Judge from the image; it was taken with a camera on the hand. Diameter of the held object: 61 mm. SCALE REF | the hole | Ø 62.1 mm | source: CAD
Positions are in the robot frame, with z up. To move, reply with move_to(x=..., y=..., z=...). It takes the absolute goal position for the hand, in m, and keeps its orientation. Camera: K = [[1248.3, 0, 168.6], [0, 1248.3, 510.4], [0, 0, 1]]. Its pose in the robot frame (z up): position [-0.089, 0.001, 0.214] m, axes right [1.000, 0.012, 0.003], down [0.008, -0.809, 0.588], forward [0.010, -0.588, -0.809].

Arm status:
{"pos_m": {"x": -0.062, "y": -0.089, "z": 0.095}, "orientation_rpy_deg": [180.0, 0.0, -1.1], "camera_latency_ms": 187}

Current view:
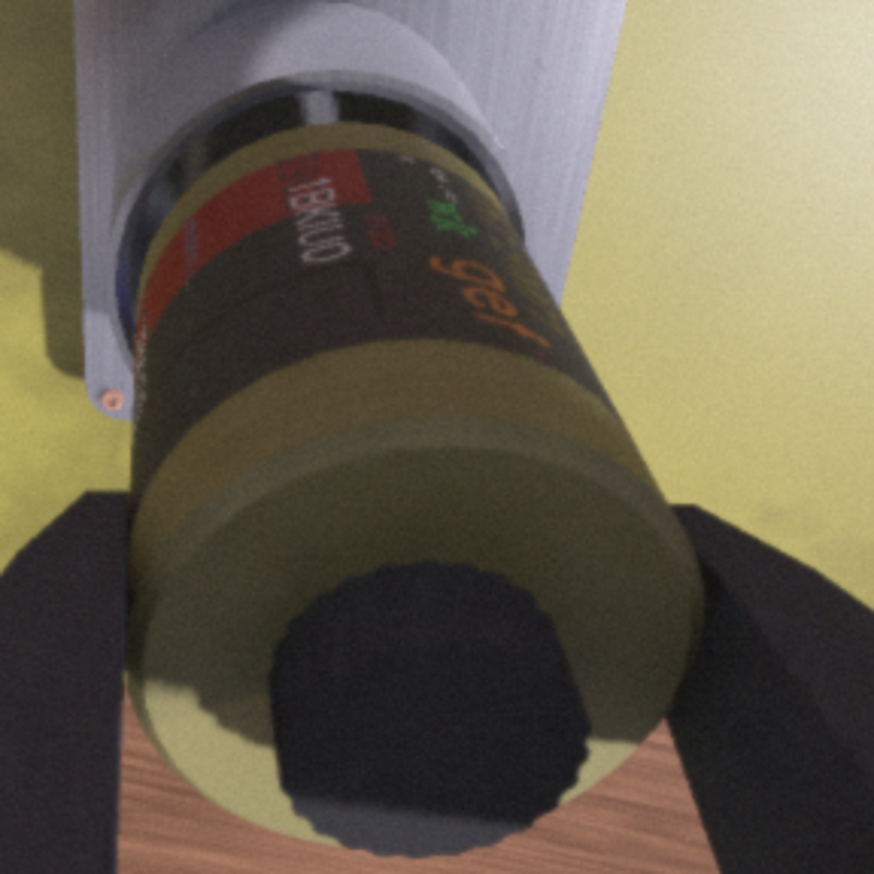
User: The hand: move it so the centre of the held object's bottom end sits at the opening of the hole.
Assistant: move_to(x=-0.063, y=-0.087, z=0.091)
